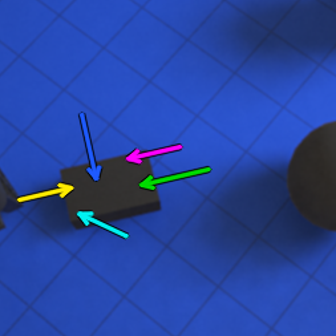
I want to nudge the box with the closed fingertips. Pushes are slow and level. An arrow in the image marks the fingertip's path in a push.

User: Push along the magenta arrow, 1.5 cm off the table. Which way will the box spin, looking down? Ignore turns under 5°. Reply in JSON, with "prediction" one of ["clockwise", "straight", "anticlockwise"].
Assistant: {"prediction": "anticlockwise"}
